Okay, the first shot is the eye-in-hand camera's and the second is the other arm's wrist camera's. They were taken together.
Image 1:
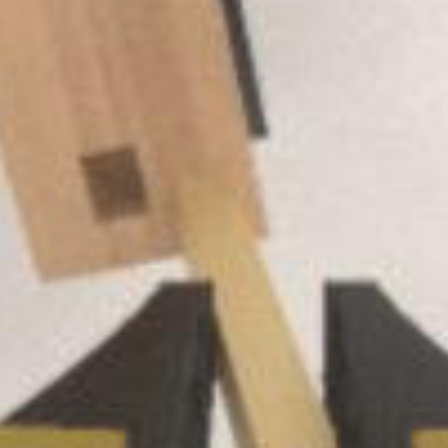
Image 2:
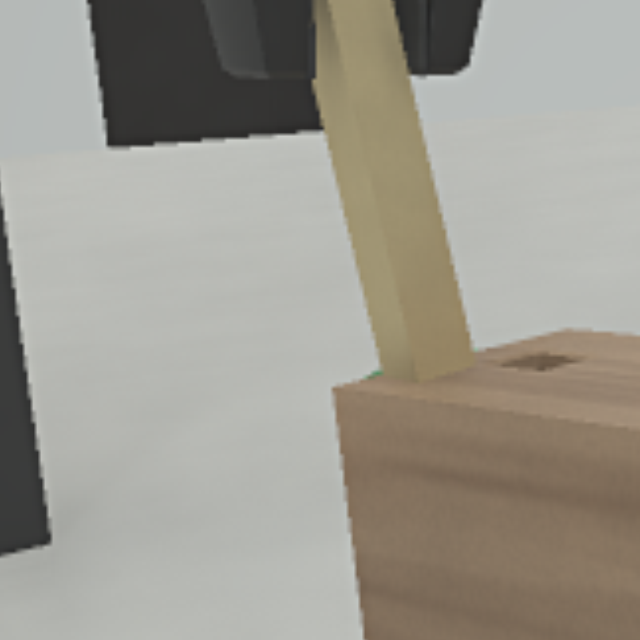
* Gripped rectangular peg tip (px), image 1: (203, 208)
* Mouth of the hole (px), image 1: (115, 187)
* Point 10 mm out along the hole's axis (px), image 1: (111, 223)
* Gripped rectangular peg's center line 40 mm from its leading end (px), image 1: (269, 406)
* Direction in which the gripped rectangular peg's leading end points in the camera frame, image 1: [-0.20, -0.31, 0.93]
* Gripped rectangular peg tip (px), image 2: (429, 370)
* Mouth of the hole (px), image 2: (540, 359)
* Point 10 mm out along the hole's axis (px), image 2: (529, 259)
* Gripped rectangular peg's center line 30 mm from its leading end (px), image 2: (358, 69)
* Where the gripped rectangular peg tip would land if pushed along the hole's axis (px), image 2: (430, 376)
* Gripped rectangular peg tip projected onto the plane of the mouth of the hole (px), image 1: (203, 205)
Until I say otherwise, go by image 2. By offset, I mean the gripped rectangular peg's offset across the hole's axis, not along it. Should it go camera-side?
No.
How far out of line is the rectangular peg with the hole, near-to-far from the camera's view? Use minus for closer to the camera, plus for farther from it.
-2 mm
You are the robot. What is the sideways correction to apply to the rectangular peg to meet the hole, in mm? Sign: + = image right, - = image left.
+11 mm
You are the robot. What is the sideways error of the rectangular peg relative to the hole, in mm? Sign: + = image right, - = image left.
-11 mm
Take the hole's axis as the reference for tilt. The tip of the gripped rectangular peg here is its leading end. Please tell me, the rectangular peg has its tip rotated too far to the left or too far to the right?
Too far to the right.
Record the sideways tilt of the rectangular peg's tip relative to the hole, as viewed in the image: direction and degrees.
Right, 6°
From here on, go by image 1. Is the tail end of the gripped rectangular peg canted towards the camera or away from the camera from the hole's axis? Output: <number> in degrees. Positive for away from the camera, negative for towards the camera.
1
